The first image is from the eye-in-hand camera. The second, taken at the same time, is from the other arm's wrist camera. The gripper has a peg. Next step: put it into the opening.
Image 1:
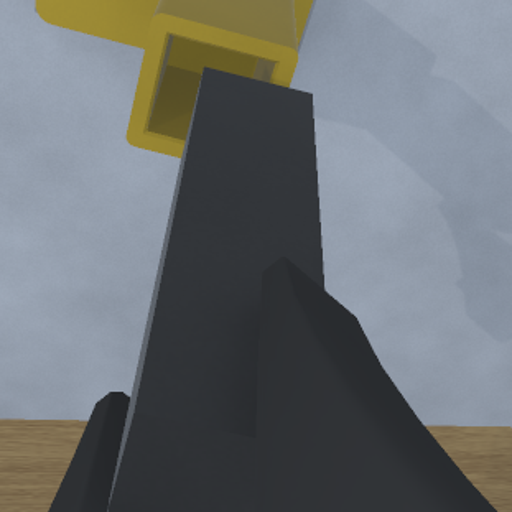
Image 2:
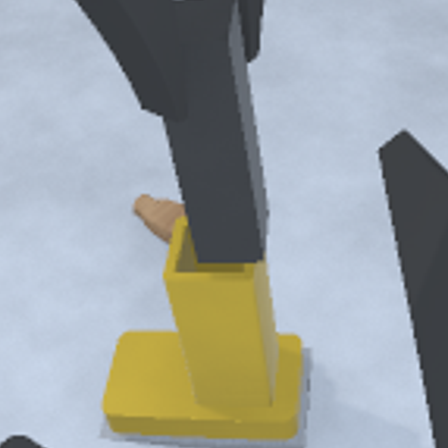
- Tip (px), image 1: (244, 127)
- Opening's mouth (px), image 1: (209, 99)
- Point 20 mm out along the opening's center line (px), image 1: (202, 142)
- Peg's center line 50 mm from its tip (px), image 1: (230, 288)
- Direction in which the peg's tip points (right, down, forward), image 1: [0.08, -0.57, 0.82]
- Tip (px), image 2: (234, 237)
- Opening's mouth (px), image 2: (212, 247)
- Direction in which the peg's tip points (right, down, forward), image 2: [0.16, 0.71, 0.69]
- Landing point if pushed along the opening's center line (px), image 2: (236, 250)
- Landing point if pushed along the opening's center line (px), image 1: (245, 115)
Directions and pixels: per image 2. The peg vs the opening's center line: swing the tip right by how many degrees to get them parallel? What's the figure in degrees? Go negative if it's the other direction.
-1
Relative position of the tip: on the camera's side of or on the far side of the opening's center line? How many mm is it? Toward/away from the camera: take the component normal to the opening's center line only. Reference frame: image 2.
Camera's side, 3 mm
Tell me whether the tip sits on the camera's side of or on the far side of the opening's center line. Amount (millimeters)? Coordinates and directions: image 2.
Camera's side, 3 mm
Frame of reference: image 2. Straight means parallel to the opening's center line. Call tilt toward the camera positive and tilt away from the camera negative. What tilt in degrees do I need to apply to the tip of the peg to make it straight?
+3°
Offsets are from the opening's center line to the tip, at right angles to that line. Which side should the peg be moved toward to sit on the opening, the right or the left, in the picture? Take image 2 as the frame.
left
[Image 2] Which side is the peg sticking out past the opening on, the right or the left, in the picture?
right
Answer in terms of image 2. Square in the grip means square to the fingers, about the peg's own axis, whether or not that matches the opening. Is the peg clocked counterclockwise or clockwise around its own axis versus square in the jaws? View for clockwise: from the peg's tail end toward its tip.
Counterclockwise
